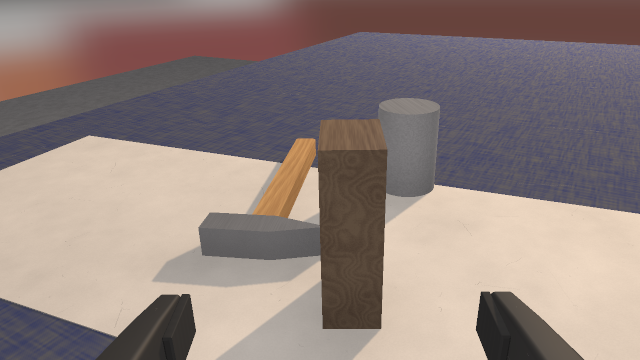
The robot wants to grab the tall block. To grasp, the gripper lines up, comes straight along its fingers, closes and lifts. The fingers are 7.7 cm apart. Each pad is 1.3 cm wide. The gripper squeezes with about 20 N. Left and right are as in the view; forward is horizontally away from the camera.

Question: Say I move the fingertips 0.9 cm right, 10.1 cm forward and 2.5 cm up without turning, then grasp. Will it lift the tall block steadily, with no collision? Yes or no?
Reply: No

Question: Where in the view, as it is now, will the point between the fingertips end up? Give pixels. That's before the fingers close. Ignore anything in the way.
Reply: [348, 114]

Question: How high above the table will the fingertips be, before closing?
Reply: 11.0 cm
